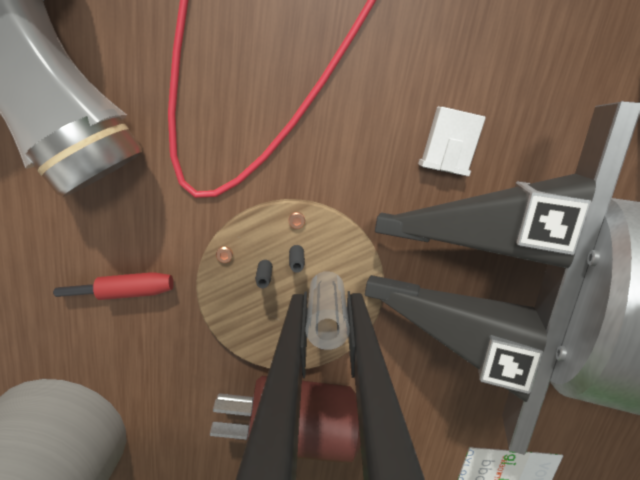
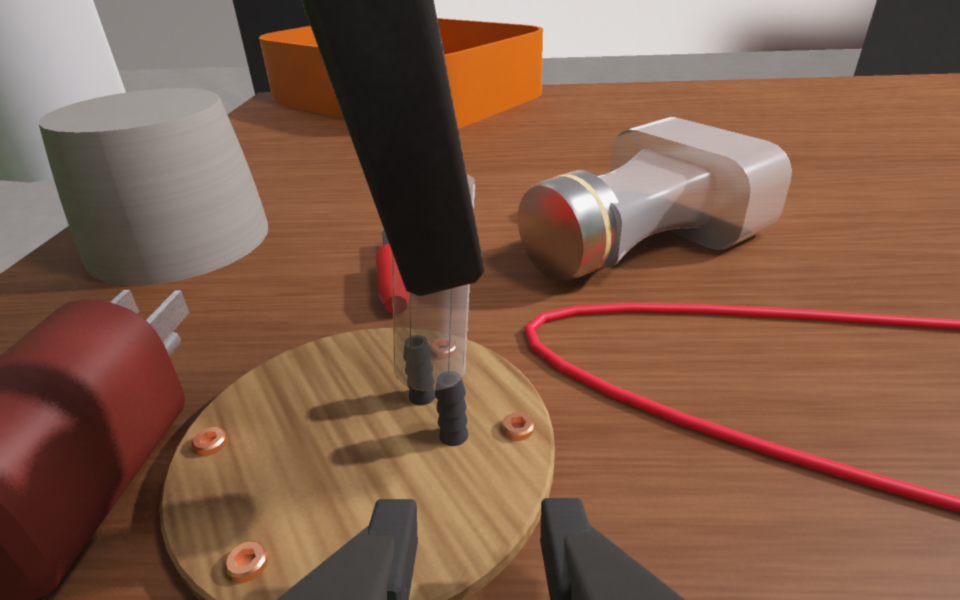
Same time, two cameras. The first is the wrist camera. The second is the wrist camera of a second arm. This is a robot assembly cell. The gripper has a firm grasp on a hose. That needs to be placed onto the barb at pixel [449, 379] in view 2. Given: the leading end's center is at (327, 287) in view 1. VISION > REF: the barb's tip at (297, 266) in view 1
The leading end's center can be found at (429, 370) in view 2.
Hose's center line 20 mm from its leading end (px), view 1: (327, 310)
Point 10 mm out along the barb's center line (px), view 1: (297, 277)
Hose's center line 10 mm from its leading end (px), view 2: (430, 319)
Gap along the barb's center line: 11.4 mm
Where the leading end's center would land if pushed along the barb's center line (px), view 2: (434, 418)
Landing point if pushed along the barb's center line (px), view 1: (324, 274)
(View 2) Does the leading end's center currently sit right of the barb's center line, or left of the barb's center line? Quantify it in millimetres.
3.4 mm left
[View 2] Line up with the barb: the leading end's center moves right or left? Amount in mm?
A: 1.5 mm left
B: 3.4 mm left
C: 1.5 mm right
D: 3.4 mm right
D
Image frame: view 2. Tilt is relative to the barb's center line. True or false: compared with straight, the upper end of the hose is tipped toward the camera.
False
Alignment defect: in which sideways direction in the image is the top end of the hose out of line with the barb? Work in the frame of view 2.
Right
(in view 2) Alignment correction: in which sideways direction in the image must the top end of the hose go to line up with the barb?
Left
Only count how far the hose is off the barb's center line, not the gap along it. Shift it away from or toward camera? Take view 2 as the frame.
Away
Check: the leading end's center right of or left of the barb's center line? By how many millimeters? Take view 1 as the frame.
10.1 mm right
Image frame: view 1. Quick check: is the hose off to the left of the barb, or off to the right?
It's off to the right.
